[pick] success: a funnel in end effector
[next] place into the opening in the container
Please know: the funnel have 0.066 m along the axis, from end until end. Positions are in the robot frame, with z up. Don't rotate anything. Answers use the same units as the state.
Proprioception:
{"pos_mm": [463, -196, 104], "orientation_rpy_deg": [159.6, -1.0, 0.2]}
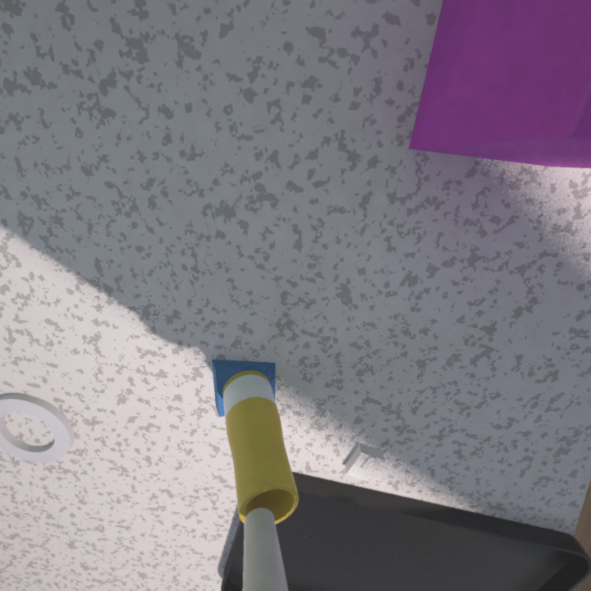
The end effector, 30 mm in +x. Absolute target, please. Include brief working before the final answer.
Now at [463, -196, 104]
Move by [30, 0, 0]
x: 463 + 30 = 493
y: -196 + 0 = -196
z: 104 + 0 = 104
=> [493, -196, 104]
